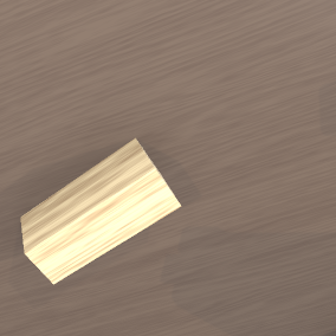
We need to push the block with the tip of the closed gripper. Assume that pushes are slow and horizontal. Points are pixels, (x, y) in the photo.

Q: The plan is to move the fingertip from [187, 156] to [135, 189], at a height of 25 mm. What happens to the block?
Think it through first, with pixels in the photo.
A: In the photo, it goes mostly left.
The center of mass is at [93, 212].
The push's line passes through the center of mass.
Pushing left, through the center of mass, slides it with almost no turn.
Answer: It slides along with almost no turn.
